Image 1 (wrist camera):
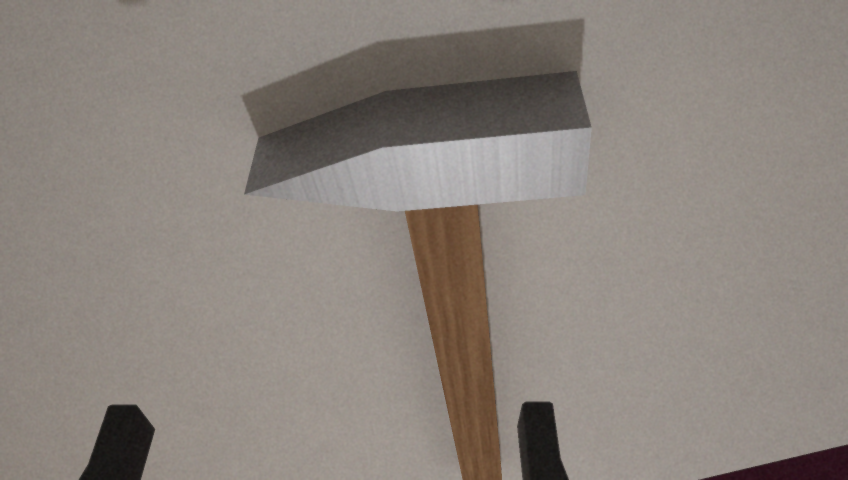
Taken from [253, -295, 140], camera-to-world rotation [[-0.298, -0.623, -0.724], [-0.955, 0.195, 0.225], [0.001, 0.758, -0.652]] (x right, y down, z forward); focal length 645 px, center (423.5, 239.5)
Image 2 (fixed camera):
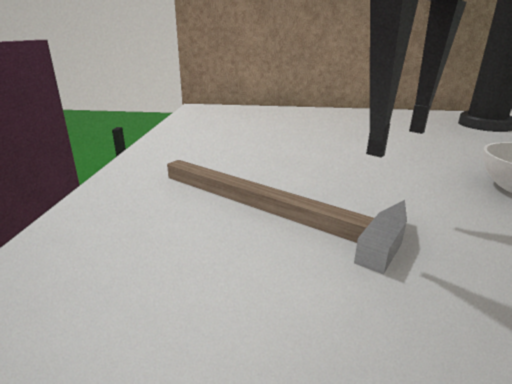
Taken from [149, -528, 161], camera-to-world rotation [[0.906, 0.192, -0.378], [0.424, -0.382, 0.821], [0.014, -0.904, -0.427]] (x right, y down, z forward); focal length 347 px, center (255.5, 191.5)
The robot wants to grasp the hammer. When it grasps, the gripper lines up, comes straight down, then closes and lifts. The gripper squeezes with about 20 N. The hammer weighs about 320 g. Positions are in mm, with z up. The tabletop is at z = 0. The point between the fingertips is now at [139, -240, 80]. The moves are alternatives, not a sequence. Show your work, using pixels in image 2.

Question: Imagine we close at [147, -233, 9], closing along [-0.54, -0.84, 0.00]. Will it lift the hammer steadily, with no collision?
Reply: Open fingertips: [361, 231] and [418, 209]
Their height above the table: 9 mm
Way in: a finger hits the hammer at [358, 225].
Answer: No

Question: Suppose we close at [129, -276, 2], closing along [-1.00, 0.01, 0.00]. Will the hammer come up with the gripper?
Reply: Open fingertips: [316, 233] and [413, 257]
Their height above the table: 2 mm
Way in: clear.
The fingers overlap it by 20 mm from their tips.
Width at the pads: 24 mm
Once gripped, the pads press on it about 10° from head-on.
Weight: about 320 g
Center of mass: [361, 227], 19 mm horizontally from the middle of where it's gripped
The pads can hold that.
Answer: Yes.

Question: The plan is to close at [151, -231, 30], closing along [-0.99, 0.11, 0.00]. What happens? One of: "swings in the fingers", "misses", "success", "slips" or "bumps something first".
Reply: Open fingertips: [357, 188] and [451, 209]
Their height above the table: 30 mm
Way in: clear.
Between the pads: nothing. They close 7 mm short of it.
Answer: misses

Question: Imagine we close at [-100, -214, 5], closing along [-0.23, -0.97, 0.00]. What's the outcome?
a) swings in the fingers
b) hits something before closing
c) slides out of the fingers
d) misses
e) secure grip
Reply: Open fingertips: [151, 179] and [201, 161]
Their height above the table: 5 mm
Way in: clear.
The fingers overlap it by 12 mm from their tips.
Width at the pads: 19 mm
Once gripped, the pads press on it head-on.
Weight: about 320 g
Center of mass: [361, 227], 229 mm horizontally from the middle of where it's gripped
That's more twist than the pads can resist.
Answer: a

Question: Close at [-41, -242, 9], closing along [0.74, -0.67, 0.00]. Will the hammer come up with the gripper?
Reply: Open fingertips: [197, 171] and [217, 199]
Their height above the table: 9 mm
Way in: a finger hits the hammer at [193, 165].
Answer: No.
